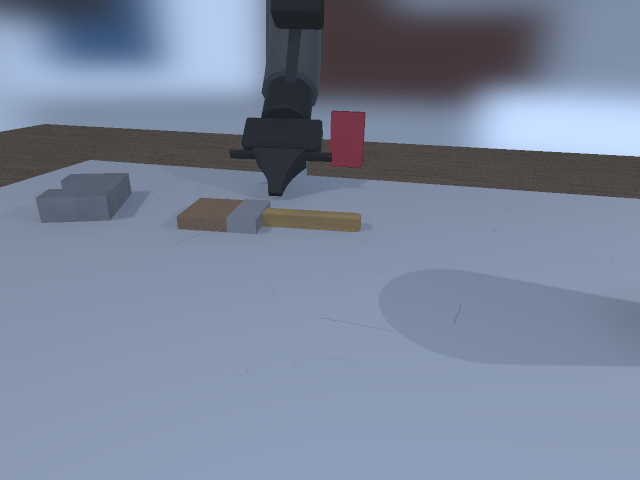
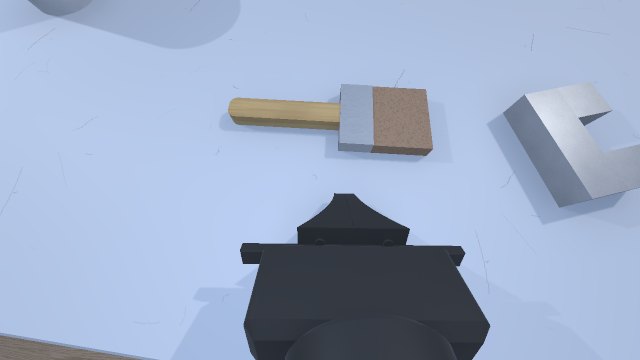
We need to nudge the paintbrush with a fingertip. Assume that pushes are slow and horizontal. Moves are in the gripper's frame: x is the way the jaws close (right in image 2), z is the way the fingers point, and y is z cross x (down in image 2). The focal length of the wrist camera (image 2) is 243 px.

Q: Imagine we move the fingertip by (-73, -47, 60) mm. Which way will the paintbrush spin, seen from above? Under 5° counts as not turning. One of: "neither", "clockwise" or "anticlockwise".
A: clockwise

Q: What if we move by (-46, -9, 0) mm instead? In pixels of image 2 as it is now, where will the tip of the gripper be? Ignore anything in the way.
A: (278, 185)

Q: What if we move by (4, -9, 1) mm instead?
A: (349, 185)

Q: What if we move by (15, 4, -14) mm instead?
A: (366, 214)
